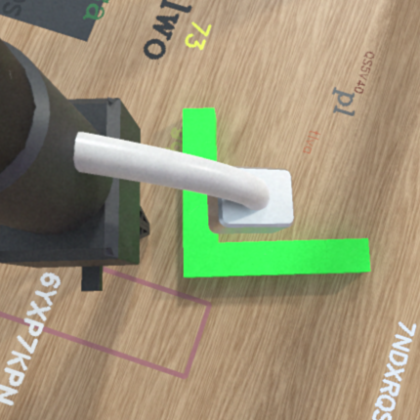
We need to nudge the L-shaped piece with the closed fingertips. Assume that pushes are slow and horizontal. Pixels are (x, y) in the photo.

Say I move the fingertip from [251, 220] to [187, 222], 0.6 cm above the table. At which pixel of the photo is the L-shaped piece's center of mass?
[242, 222]

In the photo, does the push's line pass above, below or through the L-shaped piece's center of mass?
Through it

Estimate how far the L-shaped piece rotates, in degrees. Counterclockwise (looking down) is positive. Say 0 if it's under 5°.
0
